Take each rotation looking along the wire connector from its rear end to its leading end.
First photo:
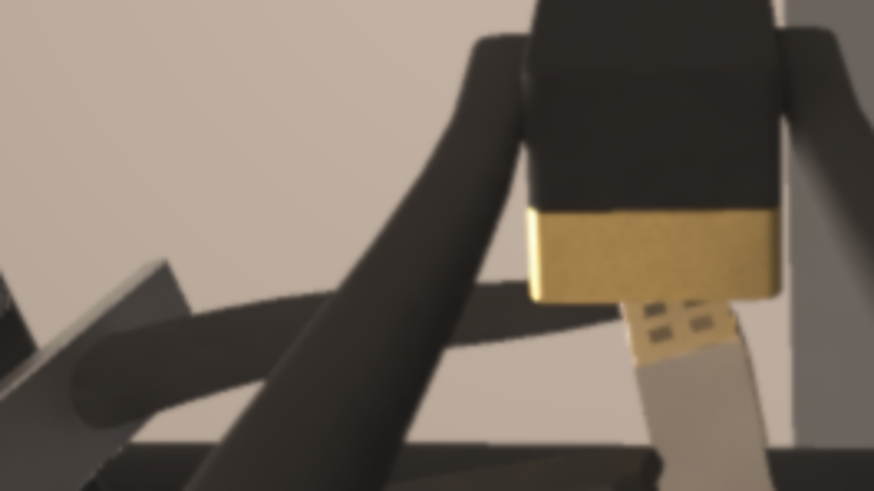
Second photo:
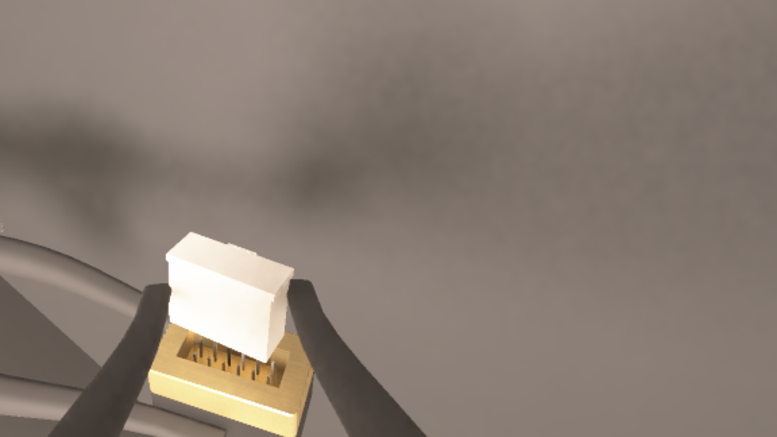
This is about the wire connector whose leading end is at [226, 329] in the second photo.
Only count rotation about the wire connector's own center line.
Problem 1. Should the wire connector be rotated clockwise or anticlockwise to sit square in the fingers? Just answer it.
Anticlockwise
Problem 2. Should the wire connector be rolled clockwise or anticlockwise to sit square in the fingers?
Anticlockwise
